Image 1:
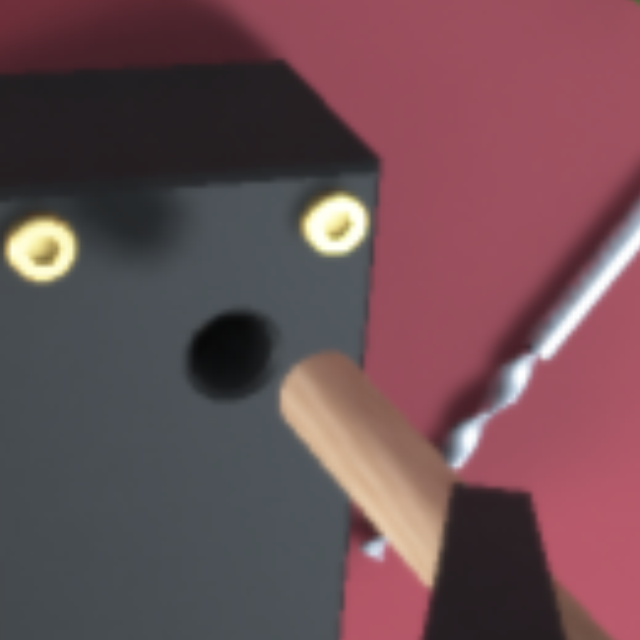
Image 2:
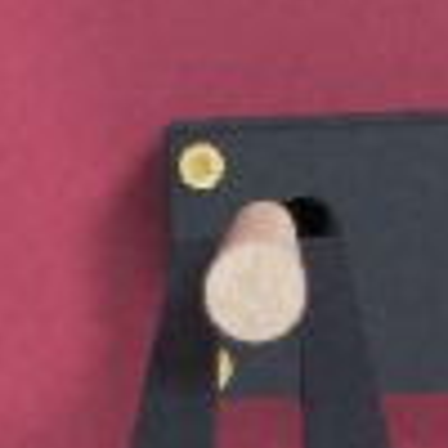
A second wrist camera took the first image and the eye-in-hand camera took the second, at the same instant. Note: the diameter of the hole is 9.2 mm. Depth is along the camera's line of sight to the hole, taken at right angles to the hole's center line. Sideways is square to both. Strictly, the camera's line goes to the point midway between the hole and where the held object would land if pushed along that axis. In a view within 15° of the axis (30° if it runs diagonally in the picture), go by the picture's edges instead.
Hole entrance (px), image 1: [233, 355]
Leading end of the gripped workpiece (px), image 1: [320, 392]
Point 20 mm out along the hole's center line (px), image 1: [301, 450]
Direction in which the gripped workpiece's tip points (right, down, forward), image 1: [-0.46, -0.53, 0.71]
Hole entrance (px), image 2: [303, 228]
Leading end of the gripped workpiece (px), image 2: [263, 233]
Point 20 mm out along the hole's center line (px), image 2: [307, 246]
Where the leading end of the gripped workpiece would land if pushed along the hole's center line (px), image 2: [263, 216]
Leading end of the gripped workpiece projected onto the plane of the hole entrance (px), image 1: [254, 303]

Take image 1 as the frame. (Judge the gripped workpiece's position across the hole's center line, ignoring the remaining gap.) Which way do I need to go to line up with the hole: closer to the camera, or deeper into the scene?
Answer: Deeper into the scene.

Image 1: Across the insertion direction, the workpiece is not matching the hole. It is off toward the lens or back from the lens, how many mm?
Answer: Toward the lens, 3.7 mm.

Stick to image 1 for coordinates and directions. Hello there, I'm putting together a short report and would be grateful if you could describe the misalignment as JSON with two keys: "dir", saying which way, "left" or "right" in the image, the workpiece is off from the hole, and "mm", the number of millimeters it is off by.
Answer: {"dir": "right", "mm": 4.9}

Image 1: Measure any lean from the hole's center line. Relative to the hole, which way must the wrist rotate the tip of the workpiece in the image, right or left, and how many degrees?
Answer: Right, 3 degrees

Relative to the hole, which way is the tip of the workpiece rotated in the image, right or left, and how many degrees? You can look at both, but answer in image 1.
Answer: Left, 3 degrees

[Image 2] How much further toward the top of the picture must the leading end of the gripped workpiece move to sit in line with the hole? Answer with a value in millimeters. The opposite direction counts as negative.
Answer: -1.7
